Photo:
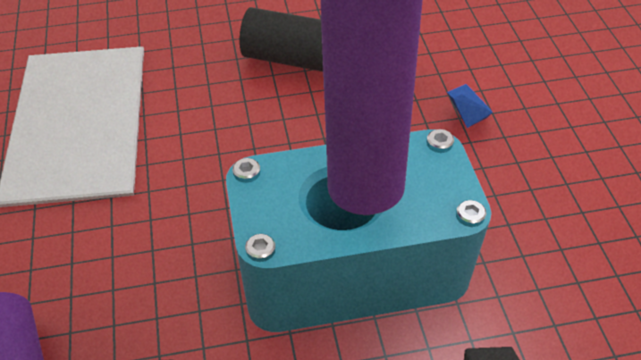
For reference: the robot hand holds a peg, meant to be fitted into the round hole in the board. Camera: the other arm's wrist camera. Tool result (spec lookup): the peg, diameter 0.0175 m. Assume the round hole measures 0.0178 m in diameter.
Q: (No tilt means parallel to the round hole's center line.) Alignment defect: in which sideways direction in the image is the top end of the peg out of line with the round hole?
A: Left
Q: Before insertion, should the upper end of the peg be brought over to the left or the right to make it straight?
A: right
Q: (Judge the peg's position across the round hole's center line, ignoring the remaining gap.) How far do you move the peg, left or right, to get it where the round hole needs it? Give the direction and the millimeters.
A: 5.5 mm left
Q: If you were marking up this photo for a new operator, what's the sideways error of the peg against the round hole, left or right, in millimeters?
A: Right, 5.5 mm
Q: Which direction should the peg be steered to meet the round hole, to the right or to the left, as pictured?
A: It should be steered to the left.
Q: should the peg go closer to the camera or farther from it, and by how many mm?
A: farther from the camera, 3.6 mm
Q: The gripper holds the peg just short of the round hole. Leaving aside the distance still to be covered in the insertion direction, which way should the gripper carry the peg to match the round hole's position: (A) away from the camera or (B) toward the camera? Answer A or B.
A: A
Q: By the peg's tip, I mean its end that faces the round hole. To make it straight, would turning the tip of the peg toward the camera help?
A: No
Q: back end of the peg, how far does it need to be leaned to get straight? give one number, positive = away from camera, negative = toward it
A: -1.8°
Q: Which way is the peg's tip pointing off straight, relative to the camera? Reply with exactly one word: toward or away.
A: toward
